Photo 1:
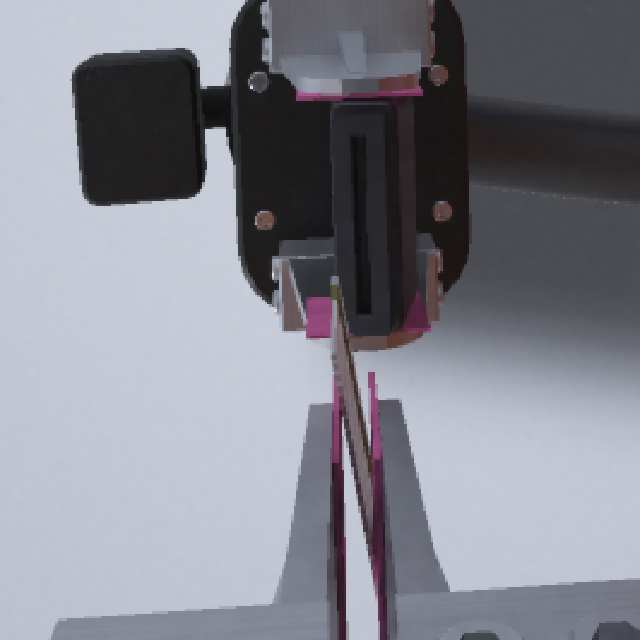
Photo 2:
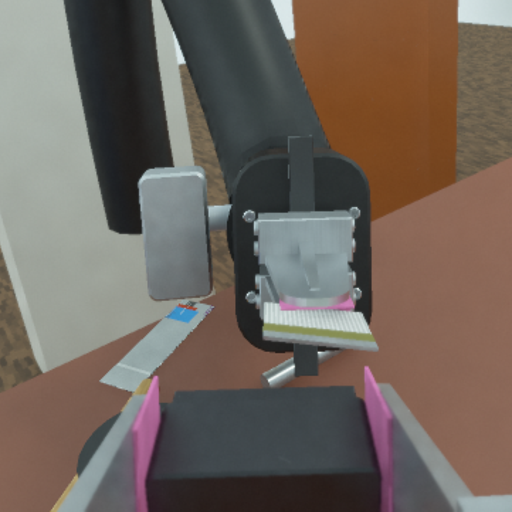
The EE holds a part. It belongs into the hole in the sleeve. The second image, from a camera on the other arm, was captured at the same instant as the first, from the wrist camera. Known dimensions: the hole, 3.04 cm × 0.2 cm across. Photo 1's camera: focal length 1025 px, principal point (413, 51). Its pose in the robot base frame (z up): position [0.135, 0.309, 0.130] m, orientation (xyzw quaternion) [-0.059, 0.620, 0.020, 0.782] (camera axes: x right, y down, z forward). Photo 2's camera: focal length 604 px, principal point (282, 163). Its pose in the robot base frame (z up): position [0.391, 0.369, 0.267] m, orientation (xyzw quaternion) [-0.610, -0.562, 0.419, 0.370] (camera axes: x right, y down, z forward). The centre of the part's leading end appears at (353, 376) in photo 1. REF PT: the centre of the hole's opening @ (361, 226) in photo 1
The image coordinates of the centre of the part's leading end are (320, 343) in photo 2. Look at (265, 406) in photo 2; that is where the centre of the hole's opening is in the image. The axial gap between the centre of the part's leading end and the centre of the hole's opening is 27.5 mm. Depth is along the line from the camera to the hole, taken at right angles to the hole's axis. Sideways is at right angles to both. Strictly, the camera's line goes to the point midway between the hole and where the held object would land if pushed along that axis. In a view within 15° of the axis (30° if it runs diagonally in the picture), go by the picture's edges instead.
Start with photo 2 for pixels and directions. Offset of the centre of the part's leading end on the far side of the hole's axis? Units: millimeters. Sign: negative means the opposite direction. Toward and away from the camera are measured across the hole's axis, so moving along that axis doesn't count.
4
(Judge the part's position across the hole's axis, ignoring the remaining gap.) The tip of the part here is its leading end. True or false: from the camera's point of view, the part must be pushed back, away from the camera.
False
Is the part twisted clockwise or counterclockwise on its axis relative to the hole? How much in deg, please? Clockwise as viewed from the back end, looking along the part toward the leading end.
counterclockwise, 8°
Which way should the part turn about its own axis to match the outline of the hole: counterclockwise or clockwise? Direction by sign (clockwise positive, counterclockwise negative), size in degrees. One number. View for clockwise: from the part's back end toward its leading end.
8
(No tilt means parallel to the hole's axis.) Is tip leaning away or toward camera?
toward
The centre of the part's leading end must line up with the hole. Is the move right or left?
left
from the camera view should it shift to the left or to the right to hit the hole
to the left
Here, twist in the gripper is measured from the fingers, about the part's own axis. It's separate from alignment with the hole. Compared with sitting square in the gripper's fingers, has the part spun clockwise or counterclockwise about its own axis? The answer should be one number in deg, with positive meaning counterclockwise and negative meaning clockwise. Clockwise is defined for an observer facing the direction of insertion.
8
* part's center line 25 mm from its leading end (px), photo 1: (356, 464)
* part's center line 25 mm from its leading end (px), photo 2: (313, 311)
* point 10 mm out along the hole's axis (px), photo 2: (265, 376)
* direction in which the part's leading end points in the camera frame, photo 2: [0.02, 0.08, -1.00]
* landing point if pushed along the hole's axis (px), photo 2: (331, 419)
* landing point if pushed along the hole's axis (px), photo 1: (386, 307)
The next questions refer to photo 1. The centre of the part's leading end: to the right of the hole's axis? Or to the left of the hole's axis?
right
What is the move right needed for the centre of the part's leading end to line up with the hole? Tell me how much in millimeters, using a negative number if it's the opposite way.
-10
